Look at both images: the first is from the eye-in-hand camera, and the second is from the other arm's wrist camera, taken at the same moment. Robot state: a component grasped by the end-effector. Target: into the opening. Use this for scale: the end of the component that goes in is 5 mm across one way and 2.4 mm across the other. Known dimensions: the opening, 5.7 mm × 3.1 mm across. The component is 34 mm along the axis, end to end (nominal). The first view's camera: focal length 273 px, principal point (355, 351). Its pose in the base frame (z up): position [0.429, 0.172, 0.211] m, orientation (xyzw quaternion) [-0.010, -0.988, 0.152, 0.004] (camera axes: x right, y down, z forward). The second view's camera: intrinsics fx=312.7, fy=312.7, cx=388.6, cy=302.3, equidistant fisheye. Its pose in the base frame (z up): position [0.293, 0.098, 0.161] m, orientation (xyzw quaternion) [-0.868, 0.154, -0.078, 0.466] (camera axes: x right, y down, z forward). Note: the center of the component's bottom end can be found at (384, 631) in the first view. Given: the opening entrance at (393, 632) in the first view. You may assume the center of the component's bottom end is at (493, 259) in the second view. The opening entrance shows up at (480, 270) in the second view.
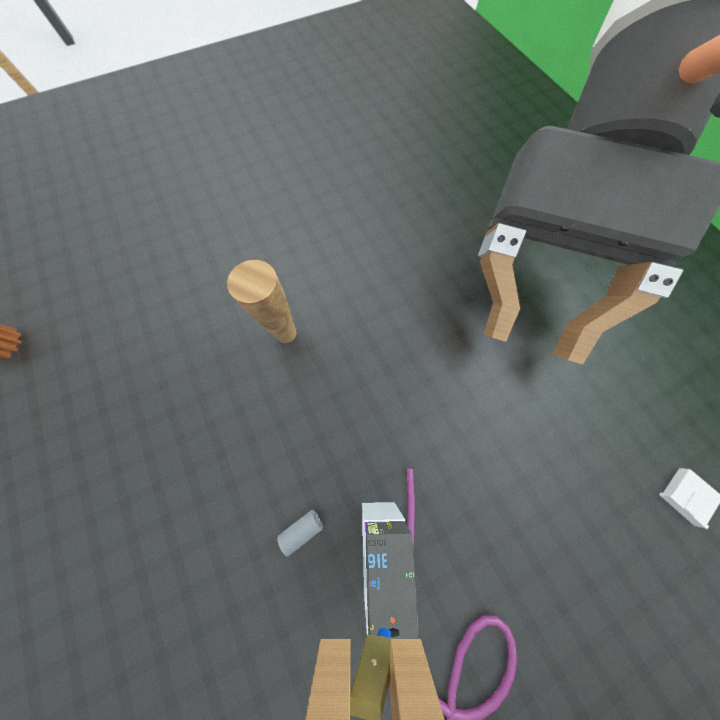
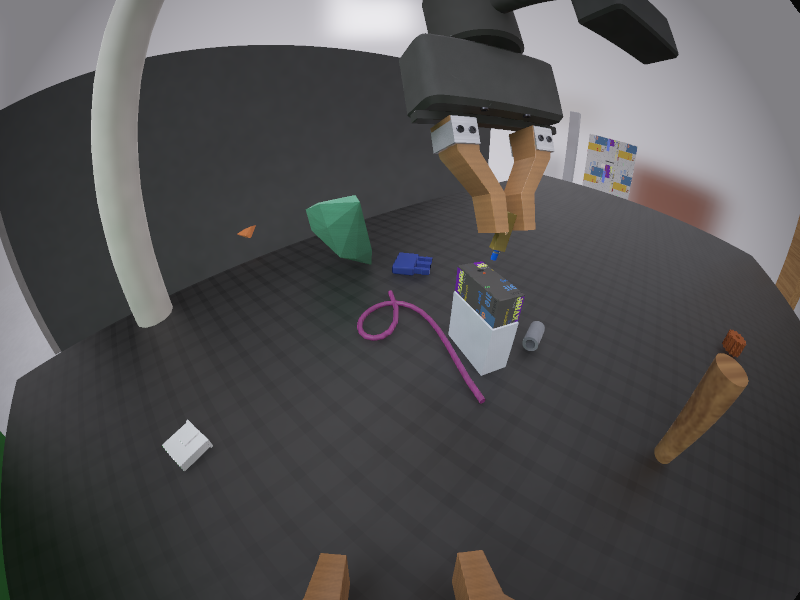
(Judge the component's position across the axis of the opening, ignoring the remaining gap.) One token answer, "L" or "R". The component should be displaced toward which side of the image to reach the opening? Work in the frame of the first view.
R
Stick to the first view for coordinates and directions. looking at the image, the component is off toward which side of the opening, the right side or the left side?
the left side
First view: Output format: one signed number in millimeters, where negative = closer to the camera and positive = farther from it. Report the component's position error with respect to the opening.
-6.7
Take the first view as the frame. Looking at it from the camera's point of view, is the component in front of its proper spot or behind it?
front
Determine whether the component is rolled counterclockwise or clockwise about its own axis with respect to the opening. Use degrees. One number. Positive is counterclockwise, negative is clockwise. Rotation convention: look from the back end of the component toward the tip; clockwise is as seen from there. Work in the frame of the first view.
-1
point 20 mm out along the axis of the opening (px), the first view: (400, 670)
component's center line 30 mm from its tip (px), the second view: (508, 217)
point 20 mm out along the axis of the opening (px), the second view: (484, 243)
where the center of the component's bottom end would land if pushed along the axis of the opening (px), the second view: (490, 273)
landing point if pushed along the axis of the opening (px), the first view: (382, 615)
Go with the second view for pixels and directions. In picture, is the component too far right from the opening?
Yes
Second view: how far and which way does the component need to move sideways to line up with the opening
7.3 mm left
